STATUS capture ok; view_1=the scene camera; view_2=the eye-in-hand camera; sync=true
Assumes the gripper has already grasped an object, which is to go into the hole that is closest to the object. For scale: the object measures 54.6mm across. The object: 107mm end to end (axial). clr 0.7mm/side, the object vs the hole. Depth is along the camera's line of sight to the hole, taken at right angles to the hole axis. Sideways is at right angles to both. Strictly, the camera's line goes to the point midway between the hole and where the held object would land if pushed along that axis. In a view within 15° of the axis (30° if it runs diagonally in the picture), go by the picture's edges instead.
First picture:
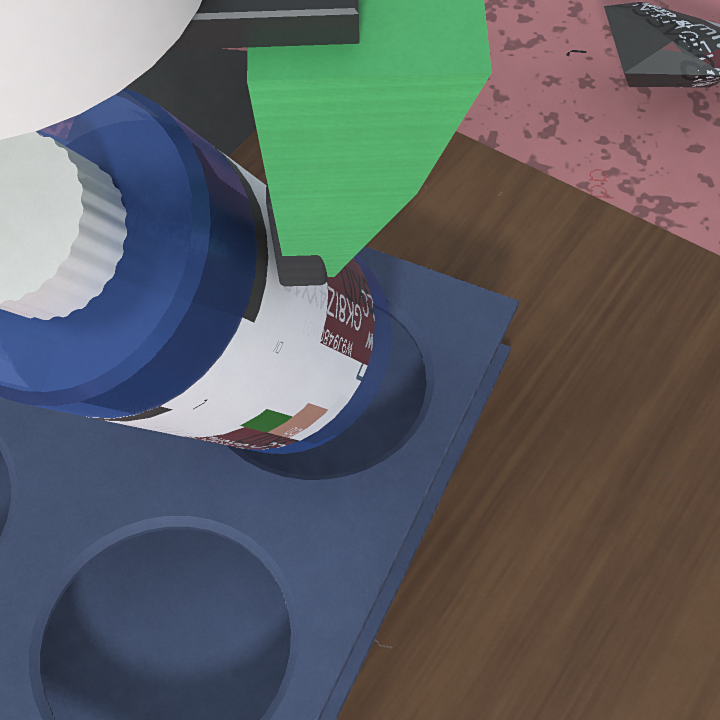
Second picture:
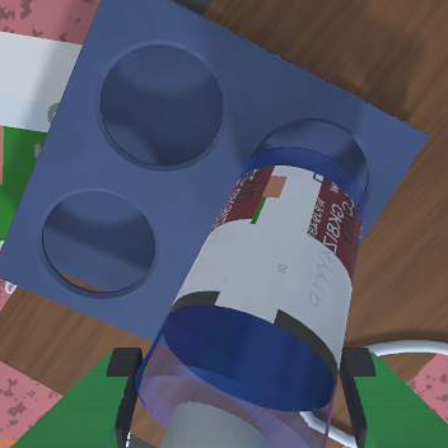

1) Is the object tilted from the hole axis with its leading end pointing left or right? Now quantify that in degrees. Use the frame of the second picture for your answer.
right, 26 deg

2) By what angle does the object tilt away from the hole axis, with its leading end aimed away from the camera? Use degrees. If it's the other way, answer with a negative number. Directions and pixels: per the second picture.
-13

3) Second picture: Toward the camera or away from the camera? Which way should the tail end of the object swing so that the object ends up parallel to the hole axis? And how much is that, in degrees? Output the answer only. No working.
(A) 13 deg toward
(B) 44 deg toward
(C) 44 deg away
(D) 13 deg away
A

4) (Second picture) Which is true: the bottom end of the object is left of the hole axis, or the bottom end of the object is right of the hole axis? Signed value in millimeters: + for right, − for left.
-6

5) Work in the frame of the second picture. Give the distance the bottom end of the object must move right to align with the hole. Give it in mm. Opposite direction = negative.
6
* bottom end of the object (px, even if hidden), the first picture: x=287, y=342
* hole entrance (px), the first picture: x=317, y=375
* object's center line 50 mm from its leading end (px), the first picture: x=187, y=297
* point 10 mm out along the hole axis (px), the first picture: x=315, y=353
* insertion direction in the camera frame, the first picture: [0.02, 0.55, 0.84]
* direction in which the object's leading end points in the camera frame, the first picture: [0.34, 0.17, 0.93]
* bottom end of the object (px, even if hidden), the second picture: x=300, y=195
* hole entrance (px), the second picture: x=309, y=180
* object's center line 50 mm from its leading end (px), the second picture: x=268, y=291
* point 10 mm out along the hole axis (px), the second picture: x=313, y=188
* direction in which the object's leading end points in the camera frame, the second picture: [0.33, -0.57, 0.75]
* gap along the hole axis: 16 mm
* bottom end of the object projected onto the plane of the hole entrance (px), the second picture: x=295, y=181
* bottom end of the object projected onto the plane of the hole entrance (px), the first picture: x=292, y=378

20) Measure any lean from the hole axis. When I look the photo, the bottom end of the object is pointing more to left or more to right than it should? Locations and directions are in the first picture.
right

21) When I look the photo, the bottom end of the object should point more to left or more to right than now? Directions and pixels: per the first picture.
left
